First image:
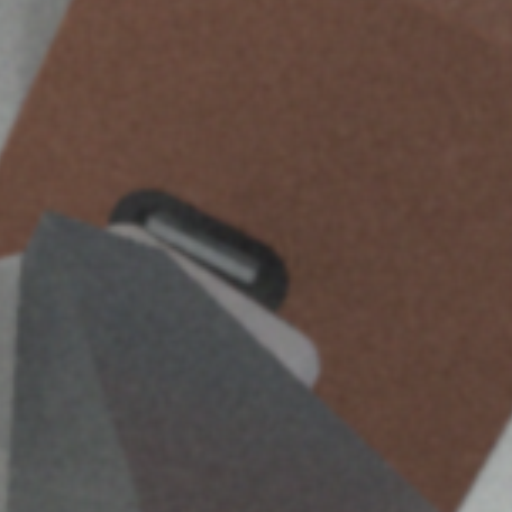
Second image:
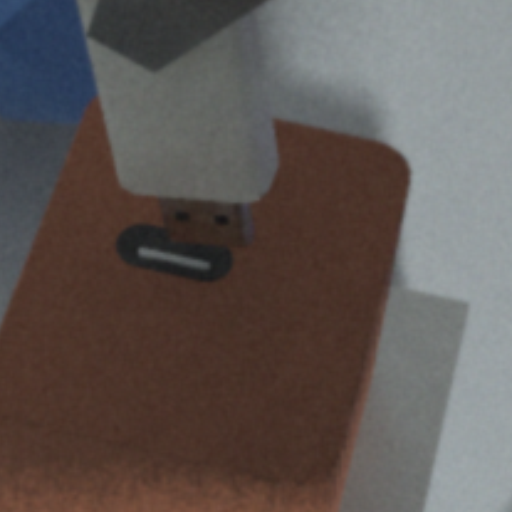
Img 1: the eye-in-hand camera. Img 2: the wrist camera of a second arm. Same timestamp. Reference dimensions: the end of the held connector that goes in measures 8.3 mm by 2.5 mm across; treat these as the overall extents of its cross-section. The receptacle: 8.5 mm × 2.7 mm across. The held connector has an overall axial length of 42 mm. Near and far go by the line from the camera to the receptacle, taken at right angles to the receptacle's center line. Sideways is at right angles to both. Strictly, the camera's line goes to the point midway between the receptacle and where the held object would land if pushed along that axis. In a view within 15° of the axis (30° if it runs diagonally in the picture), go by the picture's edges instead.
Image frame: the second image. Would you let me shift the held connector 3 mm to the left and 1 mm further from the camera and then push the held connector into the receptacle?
No. Tilt the held connector's back end 11 deg to the right and 9 deg nearer to the camera, pivoting on its leading end. Then make that move, and slide it straight in.
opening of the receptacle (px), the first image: (197,255)
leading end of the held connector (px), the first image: (237,312)
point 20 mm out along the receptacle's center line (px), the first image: (124,383)
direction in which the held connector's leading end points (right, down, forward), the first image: [0.49, -0.01, 0.87]
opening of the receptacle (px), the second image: (174,252)
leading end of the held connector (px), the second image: (211,237)
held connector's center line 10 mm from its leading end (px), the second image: (194,149)
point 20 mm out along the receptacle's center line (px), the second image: (180,98)
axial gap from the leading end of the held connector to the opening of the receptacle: 4 mm
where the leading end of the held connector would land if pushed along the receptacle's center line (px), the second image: (209,264)
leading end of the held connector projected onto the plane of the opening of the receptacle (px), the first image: (248,289)

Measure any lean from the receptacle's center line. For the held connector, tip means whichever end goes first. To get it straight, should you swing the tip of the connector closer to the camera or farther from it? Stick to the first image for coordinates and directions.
closer

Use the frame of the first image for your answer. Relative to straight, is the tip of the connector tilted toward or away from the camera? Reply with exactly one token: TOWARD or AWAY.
AWAY
